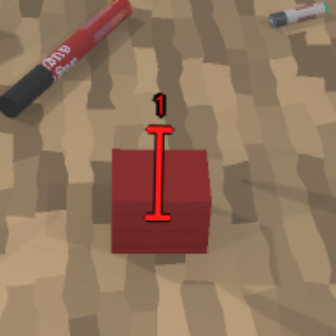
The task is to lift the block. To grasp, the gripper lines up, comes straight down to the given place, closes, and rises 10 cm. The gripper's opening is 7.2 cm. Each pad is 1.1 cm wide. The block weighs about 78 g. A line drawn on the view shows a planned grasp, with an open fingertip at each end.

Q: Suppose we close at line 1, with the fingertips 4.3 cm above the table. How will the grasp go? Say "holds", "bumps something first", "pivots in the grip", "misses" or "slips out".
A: misses
